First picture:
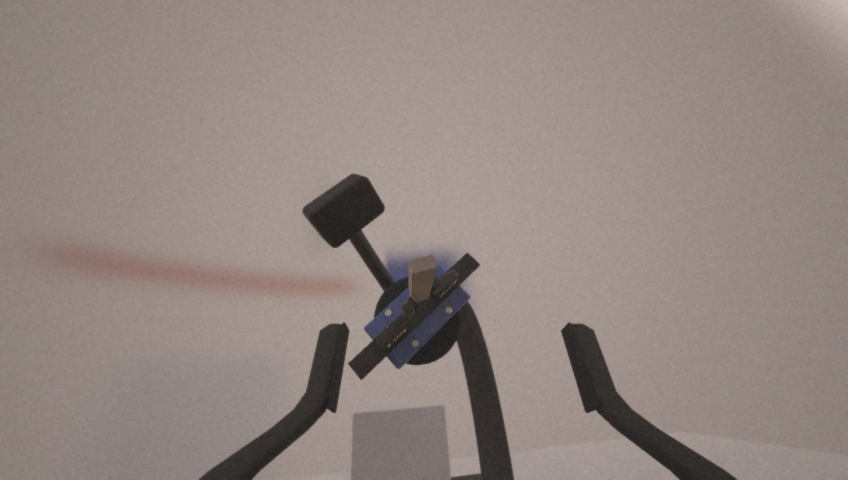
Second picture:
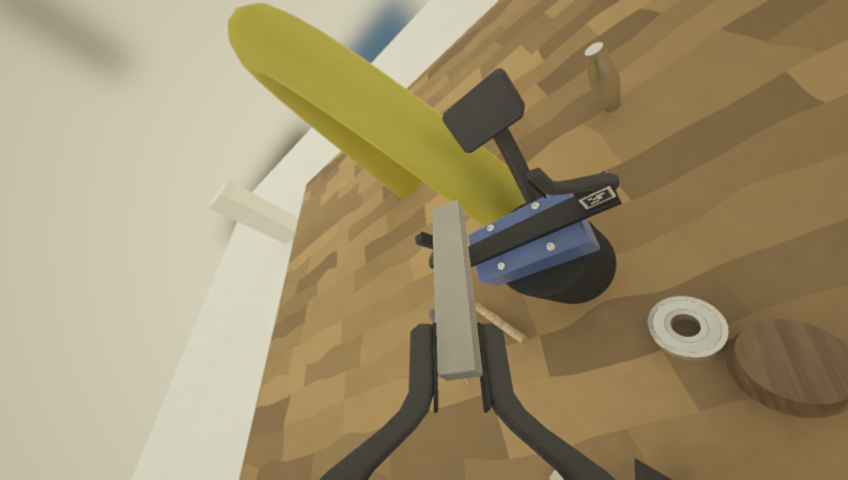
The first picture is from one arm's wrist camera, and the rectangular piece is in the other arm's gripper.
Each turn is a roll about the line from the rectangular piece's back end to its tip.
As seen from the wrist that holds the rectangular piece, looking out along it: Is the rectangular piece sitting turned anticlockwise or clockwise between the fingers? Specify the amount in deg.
Anticlockwise, 28°
